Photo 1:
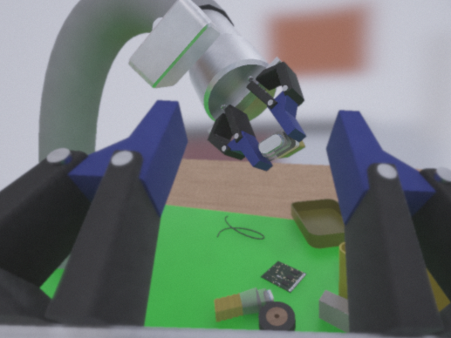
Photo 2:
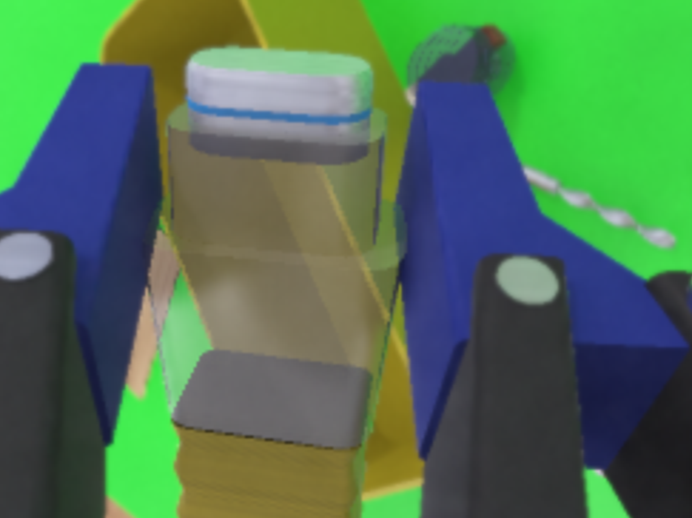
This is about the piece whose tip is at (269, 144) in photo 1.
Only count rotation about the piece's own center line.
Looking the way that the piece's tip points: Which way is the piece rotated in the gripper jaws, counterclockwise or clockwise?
counterclockwise

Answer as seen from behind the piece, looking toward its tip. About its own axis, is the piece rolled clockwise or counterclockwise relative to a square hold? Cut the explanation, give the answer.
counterclockwise

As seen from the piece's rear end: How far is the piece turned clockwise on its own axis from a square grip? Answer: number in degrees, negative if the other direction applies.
-10

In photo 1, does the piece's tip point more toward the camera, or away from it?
toward
